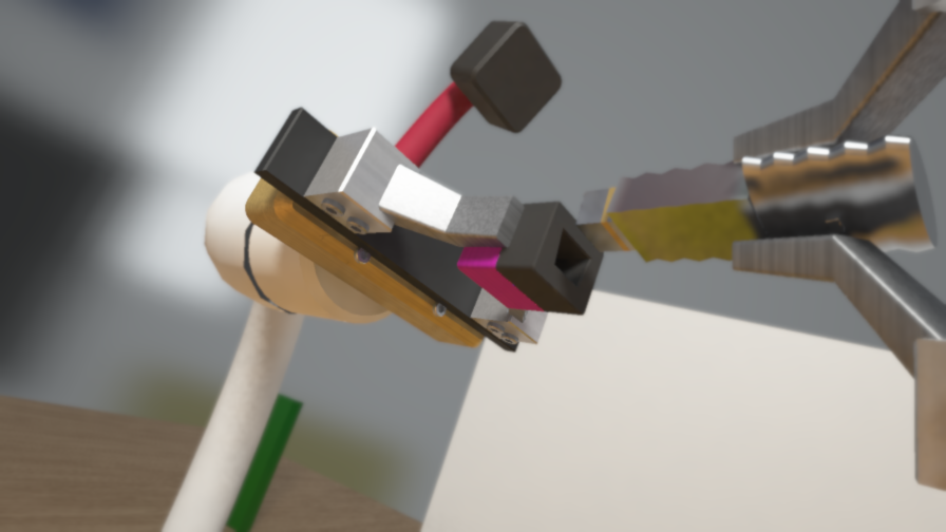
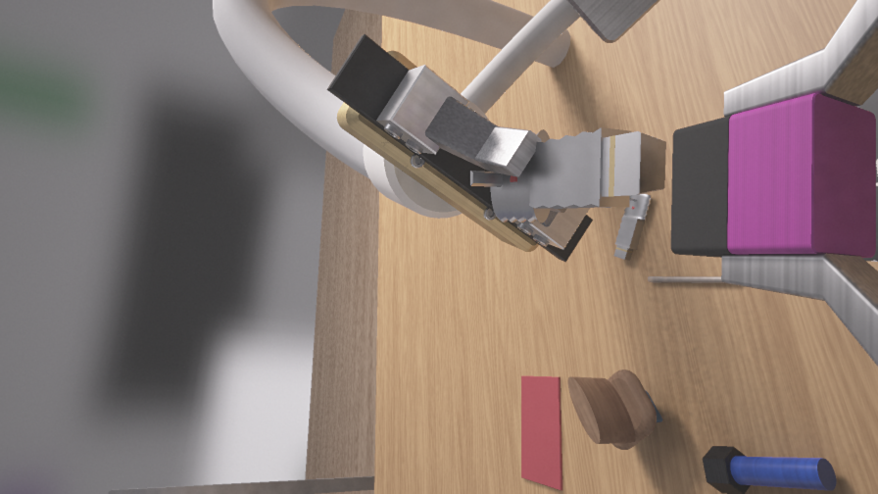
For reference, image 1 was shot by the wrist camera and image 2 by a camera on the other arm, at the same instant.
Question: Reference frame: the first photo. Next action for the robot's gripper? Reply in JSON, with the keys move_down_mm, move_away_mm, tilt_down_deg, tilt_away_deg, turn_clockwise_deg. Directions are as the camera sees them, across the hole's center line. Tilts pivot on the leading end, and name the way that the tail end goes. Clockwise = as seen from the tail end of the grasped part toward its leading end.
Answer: {"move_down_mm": 8.1, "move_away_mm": 3.1, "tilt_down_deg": 2, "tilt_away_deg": 4, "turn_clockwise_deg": -4}
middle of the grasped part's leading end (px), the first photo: [592, 224]
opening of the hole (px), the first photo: [572, 260]
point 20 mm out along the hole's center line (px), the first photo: [653, 261]
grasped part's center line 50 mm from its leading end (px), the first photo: [870, 200]
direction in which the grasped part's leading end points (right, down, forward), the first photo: [-0.66, 0.01, 0.75]
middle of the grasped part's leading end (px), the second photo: [653, 164]
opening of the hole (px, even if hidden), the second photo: [702, 196]
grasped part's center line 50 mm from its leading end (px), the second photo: [512, 180]
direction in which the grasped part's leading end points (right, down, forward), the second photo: [0.45, 0.05, -0.89]
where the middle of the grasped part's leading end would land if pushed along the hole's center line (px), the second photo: [685, 157]
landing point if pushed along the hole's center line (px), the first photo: [564, 225]
